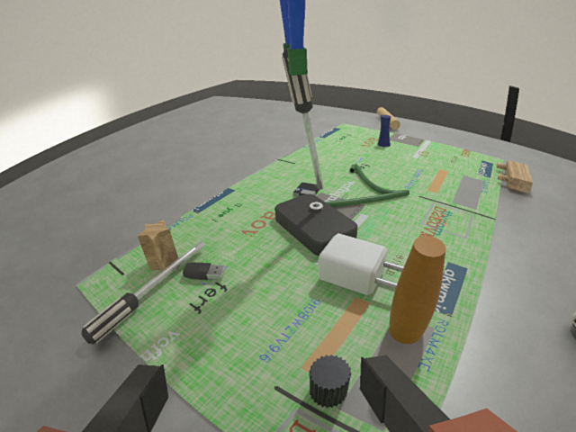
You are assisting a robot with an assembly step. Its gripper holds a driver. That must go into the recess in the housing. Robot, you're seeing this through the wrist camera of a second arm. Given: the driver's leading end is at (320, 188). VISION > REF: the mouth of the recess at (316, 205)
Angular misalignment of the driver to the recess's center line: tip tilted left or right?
Right
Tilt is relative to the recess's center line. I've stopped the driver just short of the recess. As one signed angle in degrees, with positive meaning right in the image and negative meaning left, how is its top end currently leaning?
-8.5°
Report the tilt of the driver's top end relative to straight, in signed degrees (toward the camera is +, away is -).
+11.4°
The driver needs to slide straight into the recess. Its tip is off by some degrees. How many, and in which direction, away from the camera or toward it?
11.4 degrees, away from the camera.
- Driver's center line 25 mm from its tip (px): (316, 165)
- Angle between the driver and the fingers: 10.4°
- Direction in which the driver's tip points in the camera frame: [0.21, 0.71, 0.67]
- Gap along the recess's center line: 15.8 mm
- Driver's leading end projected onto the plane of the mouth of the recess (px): (320, 203)
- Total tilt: 14.2°
